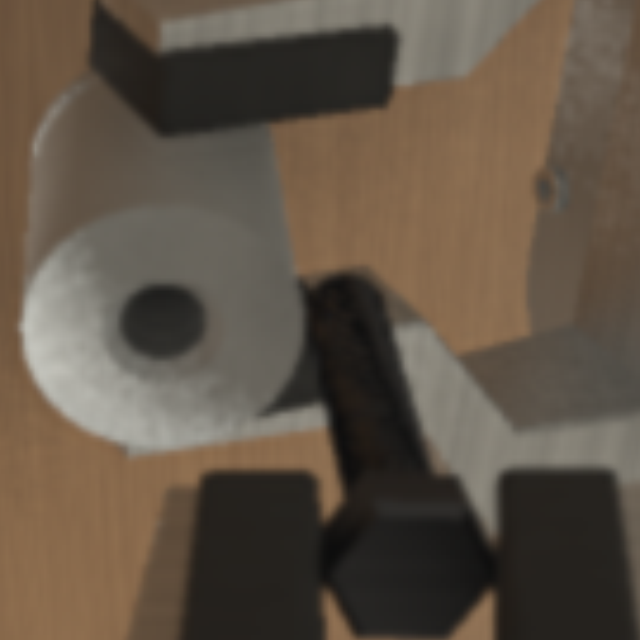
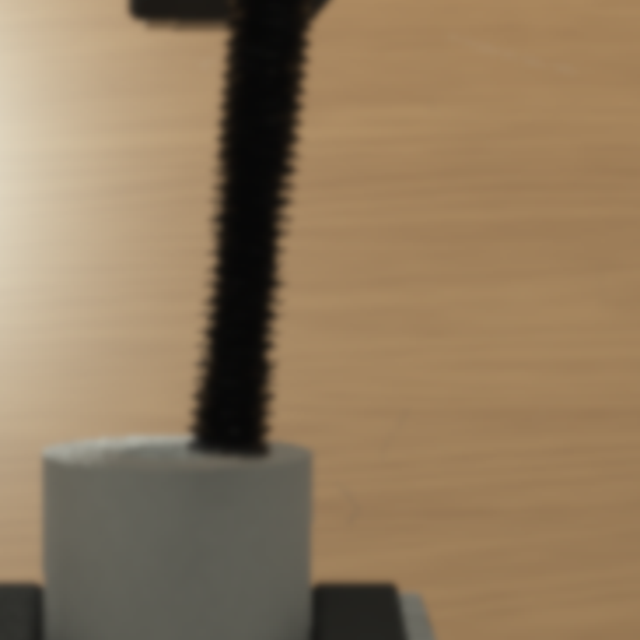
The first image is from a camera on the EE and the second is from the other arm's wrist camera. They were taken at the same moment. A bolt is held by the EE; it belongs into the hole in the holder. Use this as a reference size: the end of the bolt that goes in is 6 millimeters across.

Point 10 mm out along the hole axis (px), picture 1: [168, 406]
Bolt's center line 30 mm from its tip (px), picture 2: [271, 5]
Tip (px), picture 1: [344, 308]
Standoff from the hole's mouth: 1.5 mm
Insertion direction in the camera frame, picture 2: [0.00, 0.99, 0.16]
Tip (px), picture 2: [227, 452]
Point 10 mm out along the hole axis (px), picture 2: [177, 317]
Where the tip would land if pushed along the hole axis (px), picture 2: [227, 474]
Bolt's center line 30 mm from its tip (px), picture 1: [398, 522]

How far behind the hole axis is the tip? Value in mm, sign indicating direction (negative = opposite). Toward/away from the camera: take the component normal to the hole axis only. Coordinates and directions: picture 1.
-0.7
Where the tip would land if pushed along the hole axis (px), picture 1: [341, 298]
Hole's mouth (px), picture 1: [163, 330]
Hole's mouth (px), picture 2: [177, 451]

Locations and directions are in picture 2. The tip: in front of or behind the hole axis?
In front

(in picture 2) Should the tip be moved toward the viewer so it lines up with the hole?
No
